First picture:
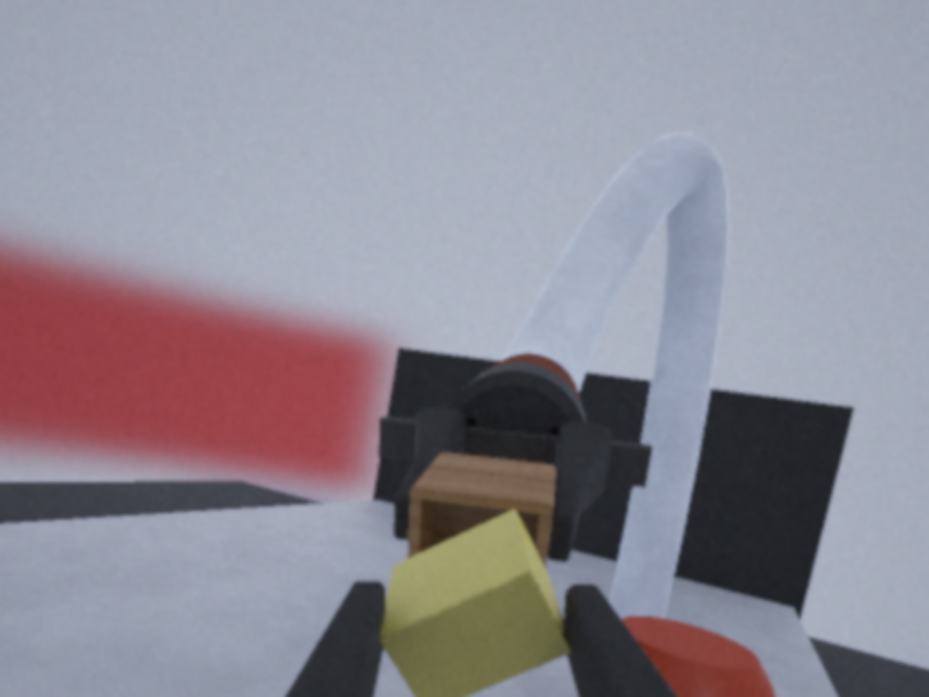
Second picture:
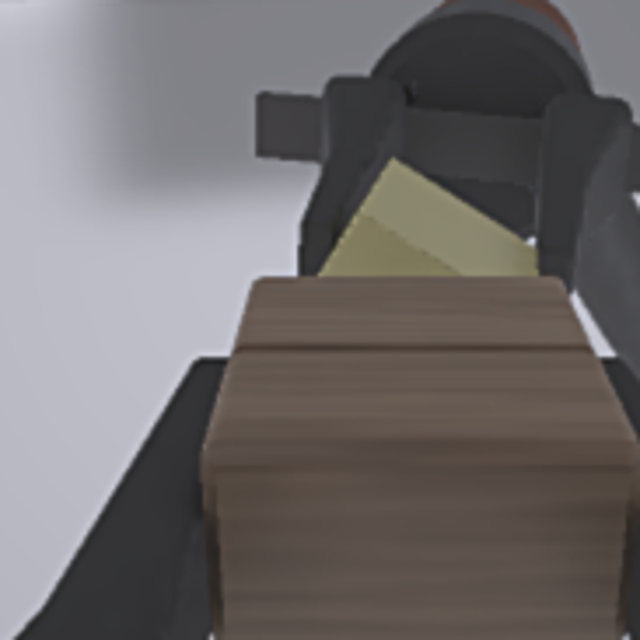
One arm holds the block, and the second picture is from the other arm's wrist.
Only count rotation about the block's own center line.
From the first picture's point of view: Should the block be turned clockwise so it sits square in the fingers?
Yes
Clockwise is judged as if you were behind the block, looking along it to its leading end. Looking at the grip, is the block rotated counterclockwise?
Yes
